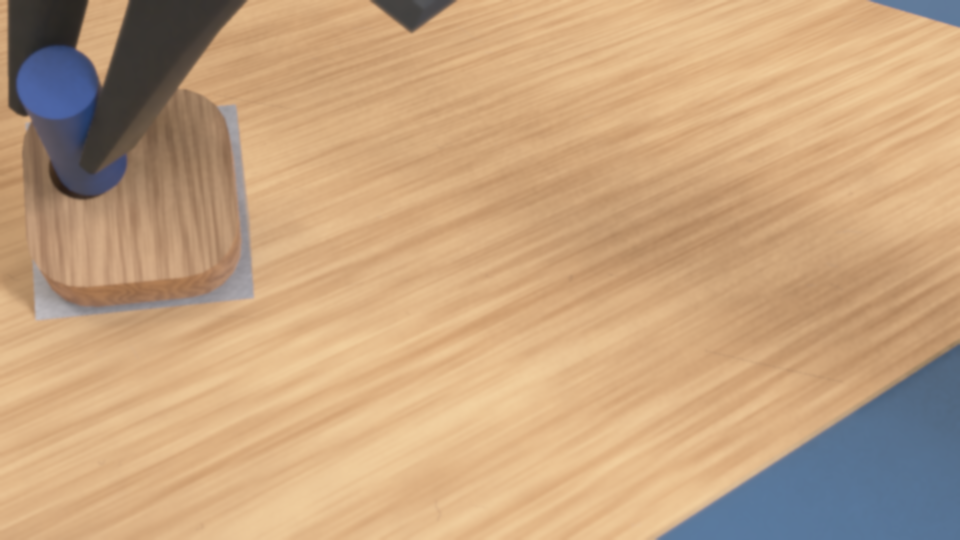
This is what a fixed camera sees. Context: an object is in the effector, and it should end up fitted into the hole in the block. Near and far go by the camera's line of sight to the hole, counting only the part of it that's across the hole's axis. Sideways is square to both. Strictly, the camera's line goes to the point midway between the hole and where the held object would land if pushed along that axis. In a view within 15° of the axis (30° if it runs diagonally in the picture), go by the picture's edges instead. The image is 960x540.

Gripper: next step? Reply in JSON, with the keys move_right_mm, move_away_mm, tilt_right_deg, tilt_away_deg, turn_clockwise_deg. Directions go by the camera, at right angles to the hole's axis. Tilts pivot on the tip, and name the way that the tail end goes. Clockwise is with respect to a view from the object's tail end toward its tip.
{"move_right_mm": -1.8, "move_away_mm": 1.0, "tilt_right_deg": 0, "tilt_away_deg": 0, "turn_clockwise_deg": 0}
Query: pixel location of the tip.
(91, 162)
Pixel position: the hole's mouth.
(84, 166)
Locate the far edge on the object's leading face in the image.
(78, 132)
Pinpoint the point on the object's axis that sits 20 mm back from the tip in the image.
(76, 125)
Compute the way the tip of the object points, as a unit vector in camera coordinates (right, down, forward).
[-0.09, 0.29, 0.95]
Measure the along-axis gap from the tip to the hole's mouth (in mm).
3.3
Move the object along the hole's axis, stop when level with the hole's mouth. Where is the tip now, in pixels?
(94, 167)
